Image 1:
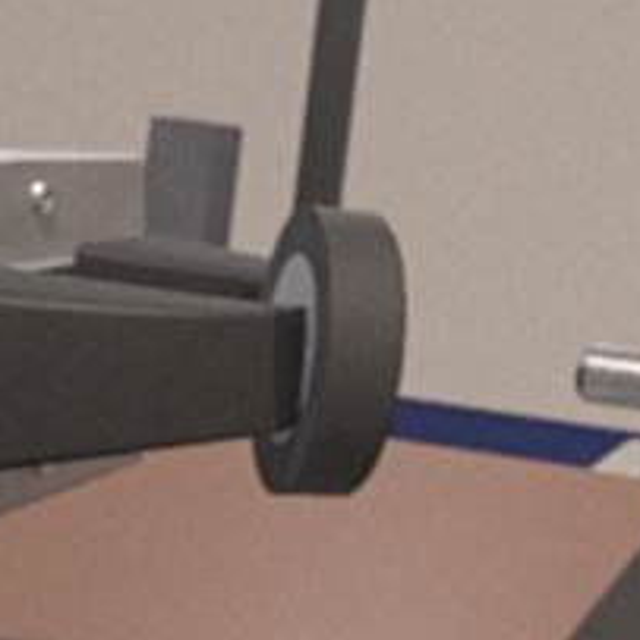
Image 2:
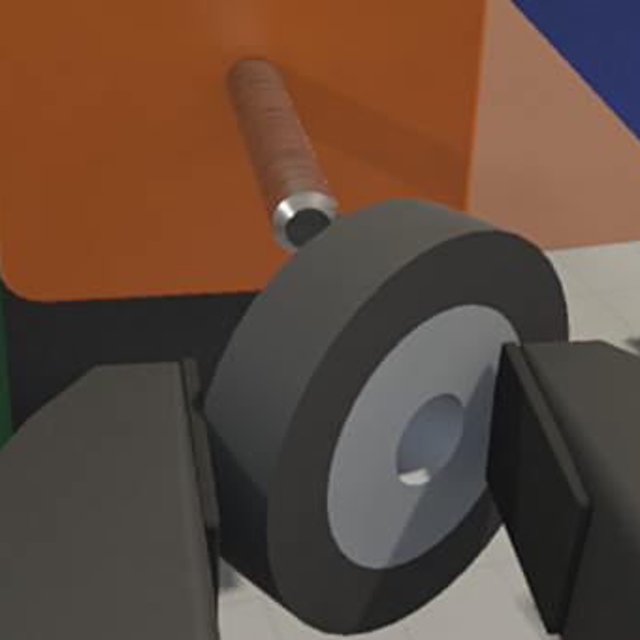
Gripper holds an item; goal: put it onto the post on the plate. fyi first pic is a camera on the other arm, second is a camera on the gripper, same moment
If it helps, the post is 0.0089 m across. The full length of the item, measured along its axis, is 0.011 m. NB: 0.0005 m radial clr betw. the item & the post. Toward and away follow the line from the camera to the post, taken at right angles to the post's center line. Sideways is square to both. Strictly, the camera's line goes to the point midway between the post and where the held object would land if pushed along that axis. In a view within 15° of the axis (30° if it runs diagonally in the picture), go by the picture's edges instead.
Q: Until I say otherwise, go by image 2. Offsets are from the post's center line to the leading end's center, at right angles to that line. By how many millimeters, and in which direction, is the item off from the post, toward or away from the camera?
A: 2 mm away from the camera
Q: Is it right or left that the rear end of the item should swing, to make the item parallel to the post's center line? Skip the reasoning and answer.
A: Left
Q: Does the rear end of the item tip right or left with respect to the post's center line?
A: Right
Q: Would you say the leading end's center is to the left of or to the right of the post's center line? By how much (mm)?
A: Left, 2 mm
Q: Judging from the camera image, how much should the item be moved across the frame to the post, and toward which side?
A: 2 mm toward the right
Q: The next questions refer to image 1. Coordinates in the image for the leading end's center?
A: (360, 353)
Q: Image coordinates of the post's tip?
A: (579, 371)
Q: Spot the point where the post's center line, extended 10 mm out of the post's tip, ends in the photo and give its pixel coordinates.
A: (513, 362)
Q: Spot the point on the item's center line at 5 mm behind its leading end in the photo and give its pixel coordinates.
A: (327, 351)
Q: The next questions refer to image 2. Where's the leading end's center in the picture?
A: (350, 393)
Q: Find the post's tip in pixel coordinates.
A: (308, 228)
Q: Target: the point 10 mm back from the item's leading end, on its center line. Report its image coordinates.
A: (424, 436)
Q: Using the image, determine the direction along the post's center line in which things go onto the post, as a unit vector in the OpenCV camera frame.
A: [-0.04, -0.46, 0.89]
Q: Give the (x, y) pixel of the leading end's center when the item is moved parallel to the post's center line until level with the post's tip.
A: (297, 245)
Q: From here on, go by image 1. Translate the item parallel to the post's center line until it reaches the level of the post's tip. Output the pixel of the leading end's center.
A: (579, 385)
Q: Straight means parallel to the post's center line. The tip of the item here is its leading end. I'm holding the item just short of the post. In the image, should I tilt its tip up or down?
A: Down
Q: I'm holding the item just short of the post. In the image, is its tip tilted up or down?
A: Up
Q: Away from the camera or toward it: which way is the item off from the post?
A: away
